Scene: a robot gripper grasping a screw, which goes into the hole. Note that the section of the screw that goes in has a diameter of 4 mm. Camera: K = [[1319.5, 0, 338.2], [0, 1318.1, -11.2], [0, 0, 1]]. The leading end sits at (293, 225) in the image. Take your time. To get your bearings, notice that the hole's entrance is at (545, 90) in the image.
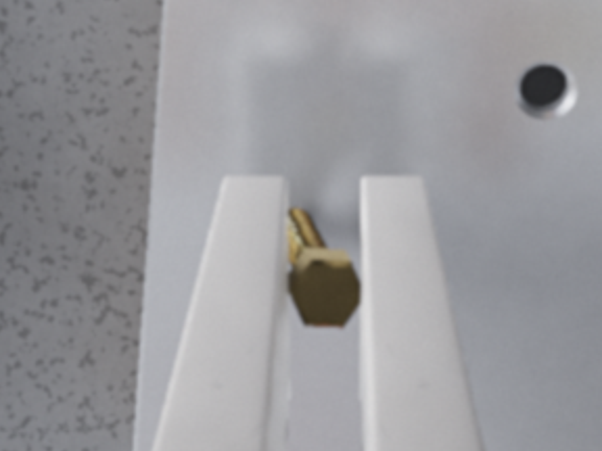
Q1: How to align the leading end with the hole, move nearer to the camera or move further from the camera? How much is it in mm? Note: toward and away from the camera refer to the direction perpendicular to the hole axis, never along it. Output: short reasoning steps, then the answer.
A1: Leading end at (293, 225), hole at (545, 90)
Gap along the axis ≈ 0.5 mm
Pushed straight in, it lands at (293, 222)
Its miss has a component of 95.7 px further from the camera
Scale that way ≈ 9.12 px/mm
Offset = 95.7 / 9.12 = 10.5 mm
Answer: 10.5 mm nearer
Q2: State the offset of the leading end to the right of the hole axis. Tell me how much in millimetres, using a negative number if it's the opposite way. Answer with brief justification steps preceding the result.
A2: Leading end at (293, 225), hole at (545, 90)
Gap along the axis ≈ 0.5 mm
Pushed straight in, it lands at (293, 222)
Its miss has a component of 268.6 px to the left
Scale that way ≈ 9.73 px/mm
Offset = 268.6 / 9.73 = 27.6 mm
Answer: -27.6
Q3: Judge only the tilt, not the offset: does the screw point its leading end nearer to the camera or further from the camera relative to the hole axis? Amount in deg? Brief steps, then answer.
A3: If it were straight, the screw would be seen about 24° from end-on
It's seen about 19° from end-on
Its tail end leans 24 - 19 = 5° nearer to the camera, so its leading end points further from the camera
Answer: 5° further
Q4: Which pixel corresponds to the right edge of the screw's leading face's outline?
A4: (312, 221)
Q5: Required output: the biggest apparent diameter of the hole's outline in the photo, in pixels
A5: 51
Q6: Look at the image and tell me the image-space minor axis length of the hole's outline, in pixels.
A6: 47
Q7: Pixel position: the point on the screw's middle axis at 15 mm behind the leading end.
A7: (317, 272)
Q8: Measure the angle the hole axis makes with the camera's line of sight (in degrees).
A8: 20
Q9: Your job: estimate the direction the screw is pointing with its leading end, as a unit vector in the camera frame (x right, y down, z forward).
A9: [-0.18, -0.12, 0.98]
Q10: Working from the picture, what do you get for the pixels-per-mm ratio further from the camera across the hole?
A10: 9.3
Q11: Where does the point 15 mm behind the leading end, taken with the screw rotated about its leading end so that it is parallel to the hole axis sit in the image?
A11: (287, 292)
